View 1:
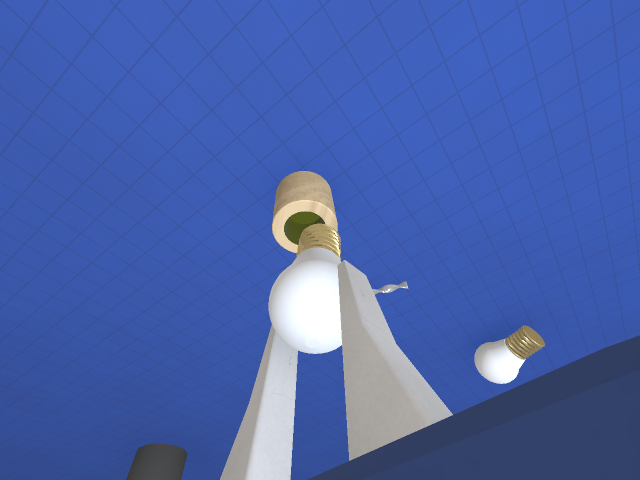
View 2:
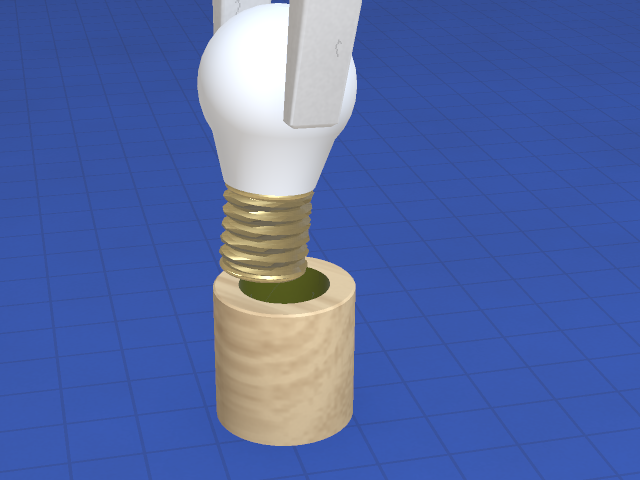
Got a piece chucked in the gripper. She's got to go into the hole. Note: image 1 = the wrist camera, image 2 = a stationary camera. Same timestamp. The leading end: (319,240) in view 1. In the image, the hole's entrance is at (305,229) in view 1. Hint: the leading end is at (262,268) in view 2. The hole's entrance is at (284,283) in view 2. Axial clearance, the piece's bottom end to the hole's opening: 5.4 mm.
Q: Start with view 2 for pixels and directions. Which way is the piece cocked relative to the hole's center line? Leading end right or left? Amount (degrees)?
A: left, 5°
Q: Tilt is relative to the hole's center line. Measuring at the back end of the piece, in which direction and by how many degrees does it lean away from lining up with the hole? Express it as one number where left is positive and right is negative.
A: -5°
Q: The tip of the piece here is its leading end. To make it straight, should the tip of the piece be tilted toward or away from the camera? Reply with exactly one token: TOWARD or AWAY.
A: AWAY
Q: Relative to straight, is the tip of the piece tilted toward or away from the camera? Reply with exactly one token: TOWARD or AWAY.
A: TOWARD
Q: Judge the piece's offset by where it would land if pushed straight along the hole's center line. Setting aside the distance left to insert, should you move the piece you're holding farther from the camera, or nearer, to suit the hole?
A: Farther
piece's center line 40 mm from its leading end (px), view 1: (314,316)
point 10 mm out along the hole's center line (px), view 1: (305,243)
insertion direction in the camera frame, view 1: [-0.05, -0.59, 0.81]
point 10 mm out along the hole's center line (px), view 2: (284,236)
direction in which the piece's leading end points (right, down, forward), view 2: [-0.09, 0.94, 0.32]
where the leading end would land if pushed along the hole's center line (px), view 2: (262,294)
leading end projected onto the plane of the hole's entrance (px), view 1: (319,232)
